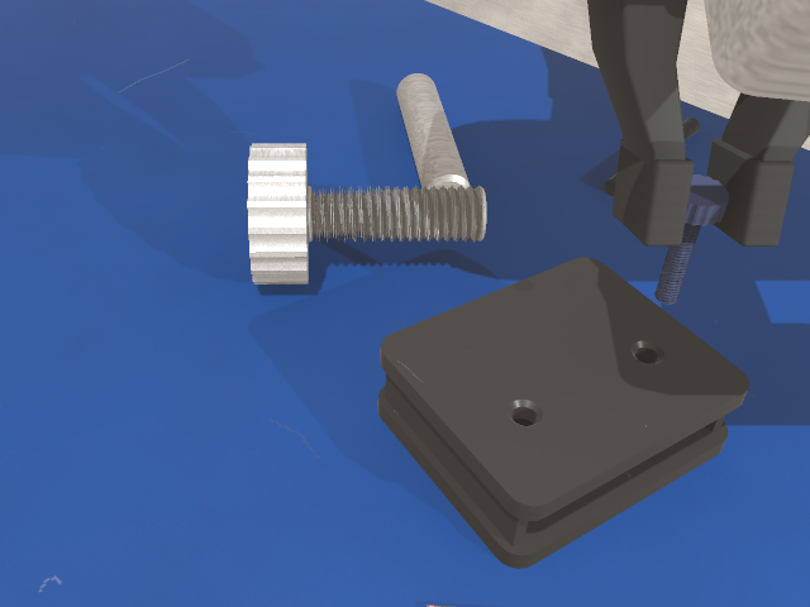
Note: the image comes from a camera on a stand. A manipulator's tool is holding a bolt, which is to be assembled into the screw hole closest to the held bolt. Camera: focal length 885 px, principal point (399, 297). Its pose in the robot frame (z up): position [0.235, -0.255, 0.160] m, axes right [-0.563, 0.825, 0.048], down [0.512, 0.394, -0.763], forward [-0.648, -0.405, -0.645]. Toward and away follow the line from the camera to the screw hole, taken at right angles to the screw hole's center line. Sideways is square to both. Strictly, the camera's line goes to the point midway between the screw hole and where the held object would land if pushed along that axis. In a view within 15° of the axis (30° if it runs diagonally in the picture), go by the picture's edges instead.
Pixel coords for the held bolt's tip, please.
(665, 297)

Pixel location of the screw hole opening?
(647, 352)

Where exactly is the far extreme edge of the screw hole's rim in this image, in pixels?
(650, 344)

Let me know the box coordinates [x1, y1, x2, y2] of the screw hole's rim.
[635, 344, 659, 360]

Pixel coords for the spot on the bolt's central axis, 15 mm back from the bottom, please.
(682, 242)

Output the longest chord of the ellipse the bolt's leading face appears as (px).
23

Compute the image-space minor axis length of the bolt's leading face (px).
13

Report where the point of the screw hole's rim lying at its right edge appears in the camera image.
(659, 355)

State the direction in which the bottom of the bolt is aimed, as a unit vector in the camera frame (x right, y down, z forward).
[-0.04, 0.76, 0.64]

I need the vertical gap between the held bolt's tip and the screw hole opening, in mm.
16.5

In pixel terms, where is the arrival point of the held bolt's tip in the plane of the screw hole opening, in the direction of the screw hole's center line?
(648, 352)

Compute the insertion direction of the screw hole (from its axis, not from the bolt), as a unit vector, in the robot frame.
[0.00, 0.00, -1.00]

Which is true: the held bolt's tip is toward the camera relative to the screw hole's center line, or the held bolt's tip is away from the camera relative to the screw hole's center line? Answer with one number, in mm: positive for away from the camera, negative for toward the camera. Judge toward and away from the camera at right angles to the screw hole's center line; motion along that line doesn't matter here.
0.1

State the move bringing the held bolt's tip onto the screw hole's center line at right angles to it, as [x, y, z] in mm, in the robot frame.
[0.1, -0.1, 0.0]

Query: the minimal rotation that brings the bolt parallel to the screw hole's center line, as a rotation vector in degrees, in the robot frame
[0, 0, 0]

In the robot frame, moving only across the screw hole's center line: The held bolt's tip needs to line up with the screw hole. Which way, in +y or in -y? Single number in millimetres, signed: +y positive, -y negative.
-0.1
